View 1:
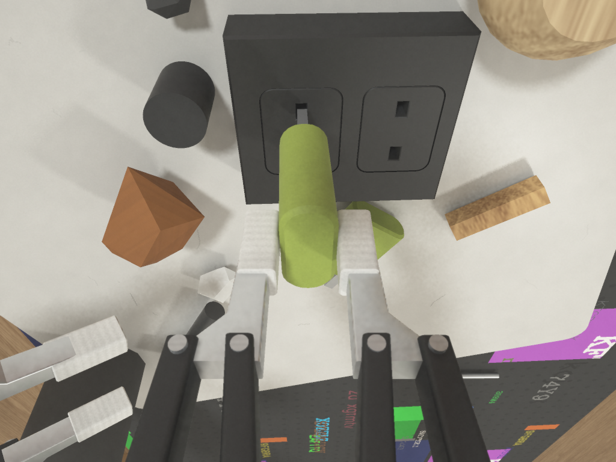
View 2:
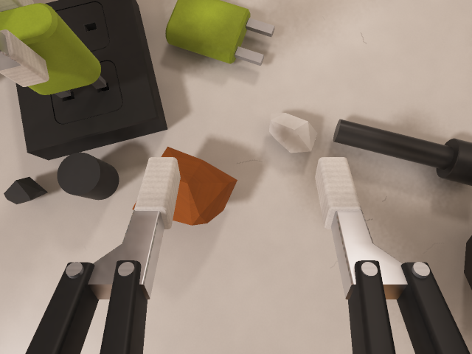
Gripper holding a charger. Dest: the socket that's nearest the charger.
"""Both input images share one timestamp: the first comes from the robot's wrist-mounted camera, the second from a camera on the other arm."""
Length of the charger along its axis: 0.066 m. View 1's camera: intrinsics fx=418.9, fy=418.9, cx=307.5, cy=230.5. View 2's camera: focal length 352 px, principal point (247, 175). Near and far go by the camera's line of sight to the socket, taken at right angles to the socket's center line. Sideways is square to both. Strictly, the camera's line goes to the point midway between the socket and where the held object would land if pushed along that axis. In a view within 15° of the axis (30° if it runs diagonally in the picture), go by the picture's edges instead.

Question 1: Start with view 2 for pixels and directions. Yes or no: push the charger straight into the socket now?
Yes. It's lined up and straight, so slide it straight in.

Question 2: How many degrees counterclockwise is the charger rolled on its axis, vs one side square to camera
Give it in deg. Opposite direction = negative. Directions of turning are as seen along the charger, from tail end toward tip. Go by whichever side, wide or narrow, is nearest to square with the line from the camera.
-35
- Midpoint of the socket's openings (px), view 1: (301, 134)
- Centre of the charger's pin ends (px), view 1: (302, 138)
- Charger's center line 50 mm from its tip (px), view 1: (306, 218)
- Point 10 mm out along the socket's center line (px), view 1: (302, 147)
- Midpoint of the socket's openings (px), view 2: (85, 91)
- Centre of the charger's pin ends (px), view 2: (83, 89)
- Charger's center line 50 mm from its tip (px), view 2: (33, 46)
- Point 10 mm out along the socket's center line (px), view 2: (77, 84)
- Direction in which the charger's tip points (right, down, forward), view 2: [0.01, 0.17, 0.99]
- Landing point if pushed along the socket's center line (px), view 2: (85, 91)
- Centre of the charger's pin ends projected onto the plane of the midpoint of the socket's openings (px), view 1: (302, 135)

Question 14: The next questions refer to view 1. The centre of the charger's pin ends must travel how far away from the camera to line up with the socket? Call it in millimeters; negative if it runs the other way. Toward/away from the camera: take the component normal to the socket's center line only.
-0.2
